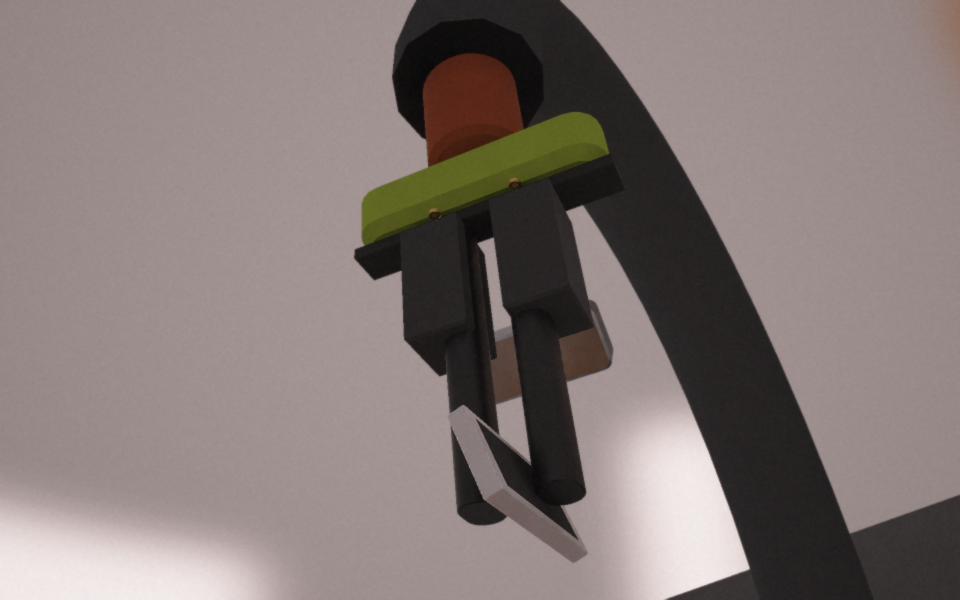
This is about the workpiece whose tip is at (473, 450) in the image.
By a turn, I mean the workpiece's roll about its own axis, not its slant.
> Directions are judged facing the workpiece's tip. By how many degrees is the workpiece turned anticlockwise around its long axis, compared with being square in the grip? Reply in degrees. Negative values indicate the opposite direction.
18

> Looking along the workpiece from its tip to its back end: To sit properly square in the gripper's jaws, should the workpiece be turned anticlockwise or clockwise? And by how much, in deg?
18° clockwise

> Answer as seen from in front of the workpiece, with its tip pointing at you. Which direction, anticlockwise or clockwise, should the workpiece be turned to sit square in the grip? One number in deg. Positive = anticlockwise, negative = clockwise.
-18

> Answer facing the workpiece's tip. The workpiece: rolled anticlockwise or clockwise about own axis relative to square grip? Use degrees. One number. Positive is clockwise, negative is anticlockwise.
-18
